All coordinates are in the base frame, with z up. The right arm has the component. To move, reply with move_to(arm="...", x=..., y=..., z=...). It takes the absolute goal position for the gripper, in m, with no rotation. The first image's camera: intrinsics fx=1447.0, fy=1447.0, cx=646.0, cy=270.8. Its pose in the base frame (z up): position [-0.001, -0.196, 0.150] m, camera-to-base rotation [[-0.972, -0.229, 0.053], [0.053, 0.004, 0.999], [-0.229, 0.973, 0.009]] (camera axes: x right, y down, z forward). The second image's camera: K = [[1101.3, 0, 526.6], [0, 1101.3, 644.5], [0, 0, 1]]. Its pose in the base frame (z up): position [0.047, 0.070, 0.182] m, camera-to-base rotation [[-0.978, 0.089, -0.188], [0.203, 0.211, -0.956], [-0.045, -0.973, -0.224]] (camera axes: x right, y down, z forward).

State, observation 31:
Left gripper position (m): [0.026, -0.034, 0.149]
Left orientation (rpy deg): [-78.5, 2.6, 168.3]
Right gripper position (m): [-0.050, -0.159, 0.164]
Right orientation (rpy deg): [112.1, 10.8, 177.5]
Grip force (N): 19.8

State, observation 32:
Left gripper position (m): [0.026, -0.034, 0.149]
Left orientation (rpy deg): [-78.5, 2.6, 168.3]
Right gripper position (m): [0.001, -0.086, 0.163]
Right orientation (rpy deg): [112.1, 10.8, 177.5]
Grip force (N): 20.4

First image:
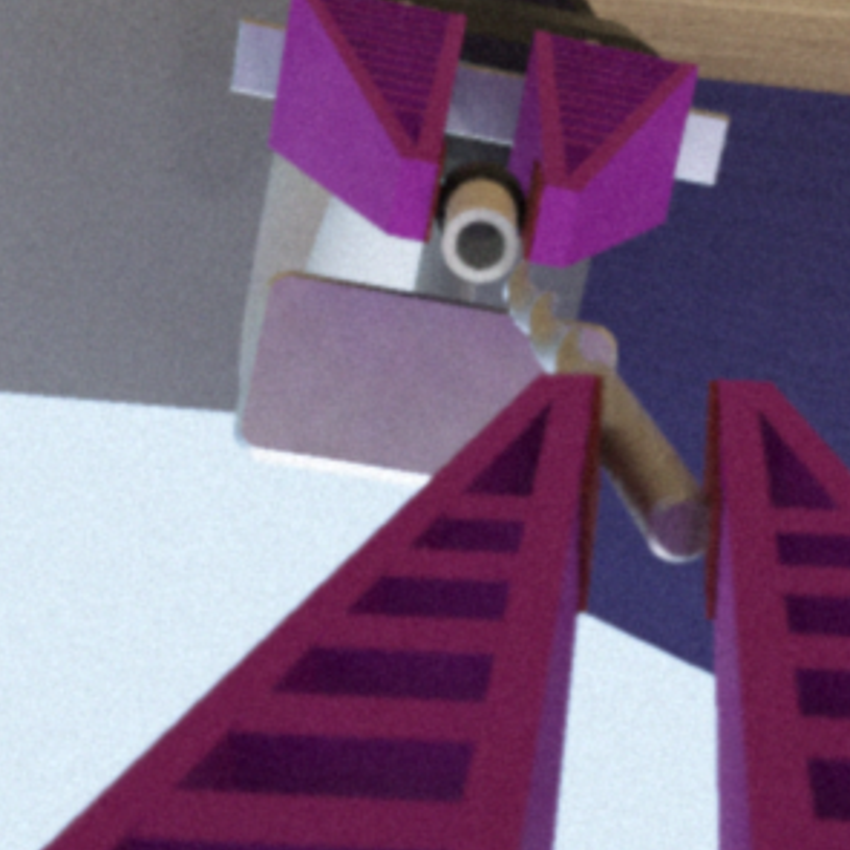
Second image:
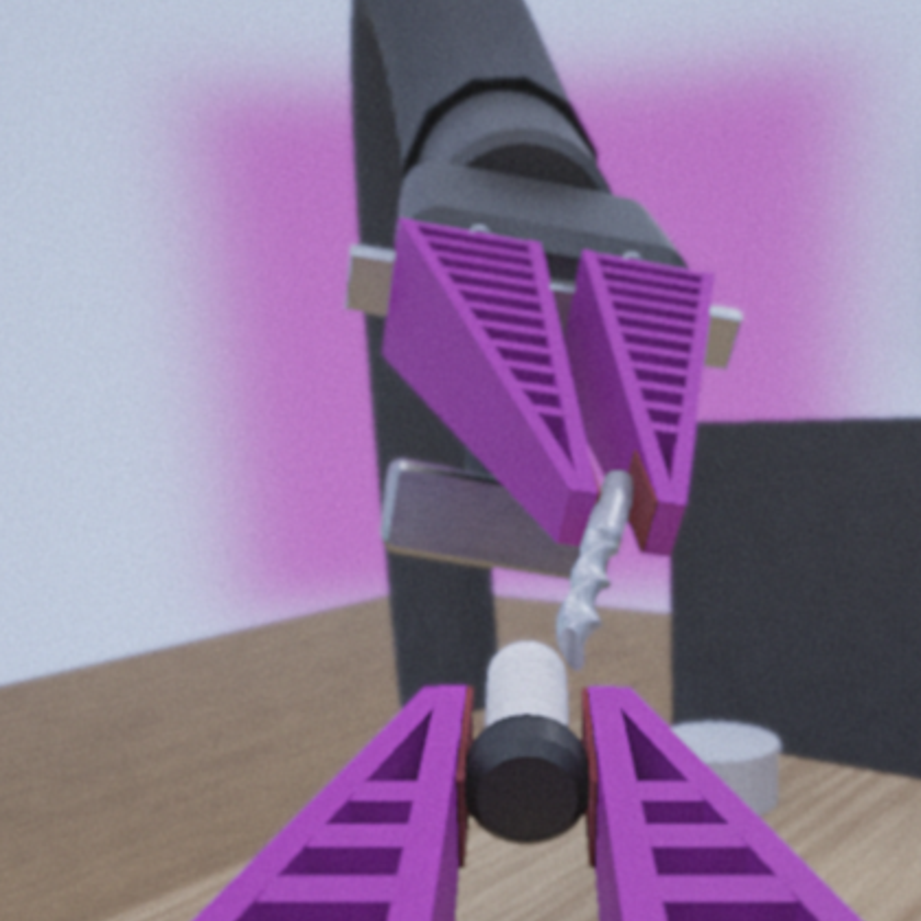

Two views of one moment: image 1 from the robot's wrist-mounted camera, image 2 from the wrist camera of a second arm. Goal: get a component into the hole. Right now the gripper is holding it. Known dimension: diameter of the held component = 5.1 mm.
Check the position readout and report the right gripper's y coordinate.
-0.086 m

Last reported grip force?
20.4 N

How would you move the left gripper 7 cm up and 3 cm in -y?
move_to(arm="left", x=0.026, y=-0.064, z=0.219)

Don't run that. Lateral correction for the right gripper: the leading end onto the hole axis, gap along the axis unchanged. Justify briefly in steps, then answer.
Now at [0.001, -0.086, 0.163]
Move by [0.005, -0.002, -0.003]
x: 0.001 + 0.005 = 0.006
y: -0.086 - 0.002 = -0.088
z: 0.163 - 0.003 = 0.160
So: move_to(arm="right", x=0.006, y=-0.088, z=0.160)
